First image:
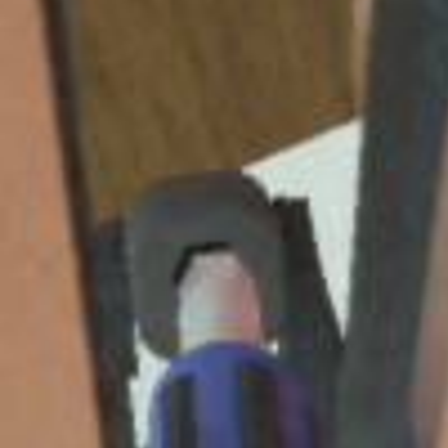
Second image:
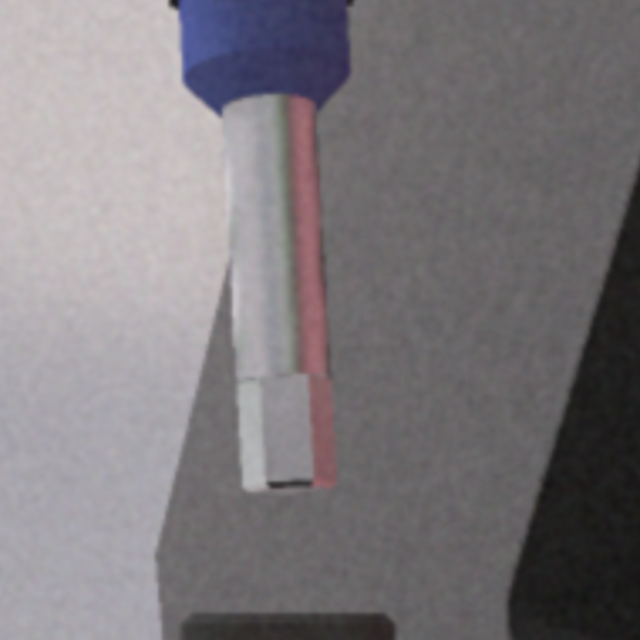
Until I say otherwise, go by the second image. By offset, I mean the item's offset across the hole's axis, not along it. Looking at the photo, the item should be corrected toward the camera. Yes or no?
Yes
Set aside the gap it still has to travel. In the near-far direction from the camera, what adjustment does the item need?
Move it nearer the camera.
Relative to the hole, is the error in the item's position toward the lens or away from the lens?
Away from the lens
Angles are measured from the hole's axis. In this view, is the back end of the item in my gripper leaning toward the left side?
Yes
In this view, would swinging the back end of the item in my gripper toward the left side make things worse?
Yes
